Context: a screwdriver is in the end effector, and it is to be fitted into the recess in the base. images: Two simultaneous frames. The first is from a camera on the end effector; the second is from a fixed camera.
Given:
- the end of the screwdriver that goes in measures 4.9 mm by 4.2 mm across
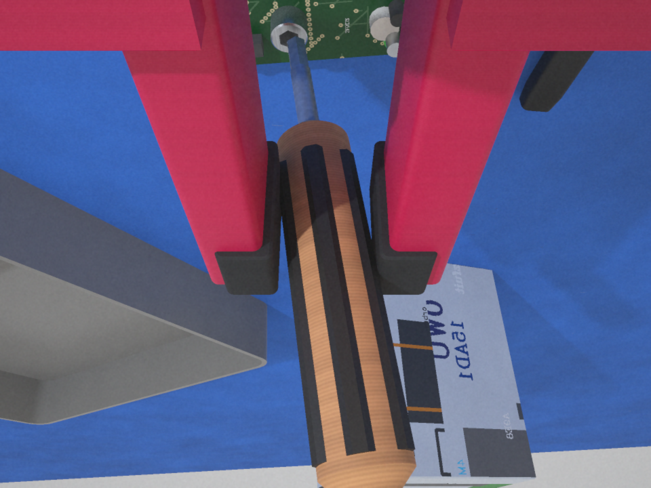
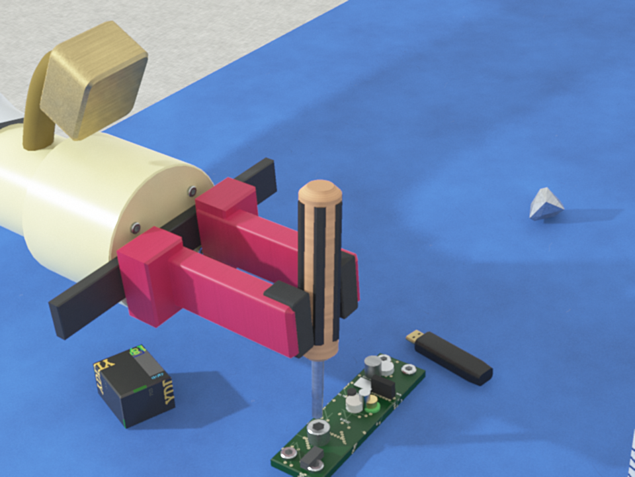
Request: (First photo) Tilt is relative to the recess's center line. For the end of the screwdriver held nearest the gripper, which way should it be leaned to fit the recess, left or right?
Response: left
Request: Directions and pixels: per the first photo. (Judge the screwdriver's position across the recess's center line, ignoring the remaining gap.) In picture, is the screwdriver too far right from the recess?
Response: Yes
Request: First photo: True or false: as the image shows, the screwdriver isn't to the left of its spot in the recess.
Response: True
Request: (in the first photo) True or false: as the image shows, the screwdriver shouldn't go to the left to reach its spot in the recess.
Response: False
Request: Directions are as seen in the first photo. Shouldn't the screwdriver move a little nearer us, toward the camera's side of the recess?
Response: No
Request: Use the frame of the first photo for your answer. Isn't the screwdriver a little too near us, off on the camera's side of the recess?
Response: Yes
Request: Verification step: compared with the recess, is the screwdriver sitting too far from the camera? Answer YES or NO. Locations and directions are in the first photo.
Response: NO
